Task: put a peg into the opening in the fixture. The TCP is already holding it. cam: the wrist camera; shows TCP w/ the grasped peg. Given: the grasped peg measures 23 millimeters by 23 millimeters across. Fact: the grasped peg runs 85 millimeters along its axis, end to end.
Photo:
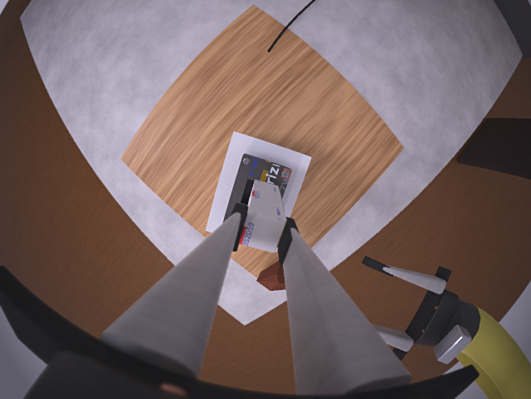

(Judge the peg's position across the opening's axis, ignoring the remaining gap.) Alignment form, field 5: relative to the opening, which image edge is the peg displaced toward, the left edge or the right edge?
Right edge

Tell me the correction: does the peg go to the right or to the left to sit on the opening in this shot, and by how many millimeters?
To the left, 7 millimeters

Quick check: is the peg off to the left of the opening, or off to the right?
It's off to the right.

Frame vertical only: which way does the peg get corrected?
Toward the bottom

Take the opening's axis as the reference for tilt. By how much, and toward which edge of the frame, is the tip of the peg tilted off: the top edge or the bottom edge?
3° toward the top edge

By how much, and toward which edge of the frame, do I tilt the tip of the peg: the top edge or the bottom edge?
3° toward the bottom edge
